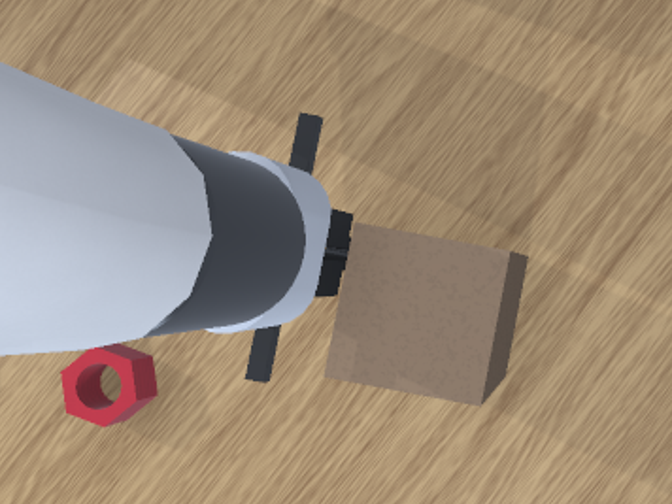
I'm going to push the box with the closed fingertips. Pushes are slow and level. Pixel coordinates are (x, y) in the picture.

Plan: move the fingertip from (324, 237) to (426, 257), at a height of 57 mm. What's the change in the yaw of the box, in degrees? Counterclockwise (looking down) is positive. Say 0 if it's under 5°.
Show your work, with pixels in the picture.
In the picture, it goes mostly right.
The center of mass is at (439, 308). Projected to the push's height, it's at (435, 309).
The push's line passes above the center of mass.
Pushing right, above the center of mass, turns it clockwise.
Answer: -24
